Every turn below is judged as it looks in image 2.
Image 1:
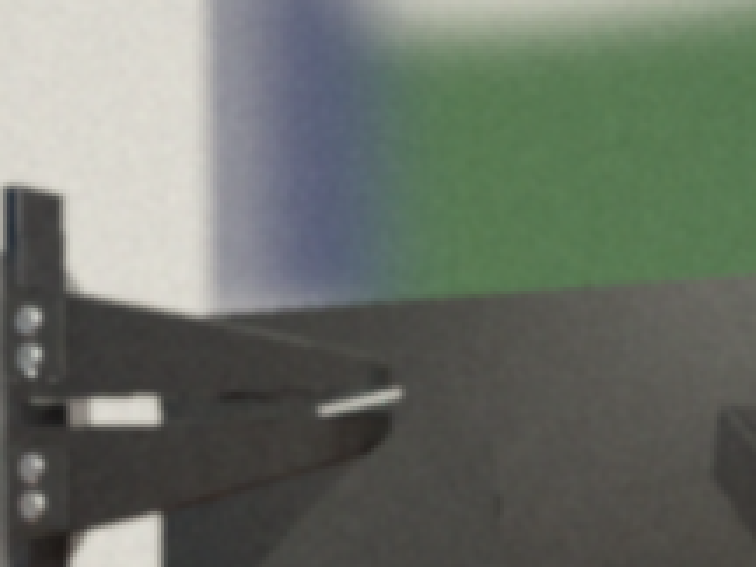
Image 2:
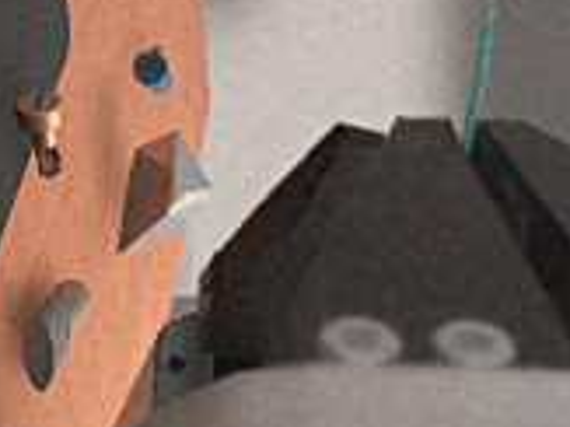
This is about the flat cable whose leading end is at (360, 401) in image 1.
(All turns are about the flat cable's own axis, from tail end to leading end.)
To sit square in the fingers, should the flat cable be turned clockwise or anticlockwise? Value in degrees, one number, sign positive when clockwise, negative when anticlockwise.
-12
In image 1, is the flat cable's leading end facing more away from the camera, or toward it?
toward
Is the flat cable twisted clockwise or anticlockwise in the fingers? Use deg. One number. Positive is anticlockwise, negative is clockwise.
-12
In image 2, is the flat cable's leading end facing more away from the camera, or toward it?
away
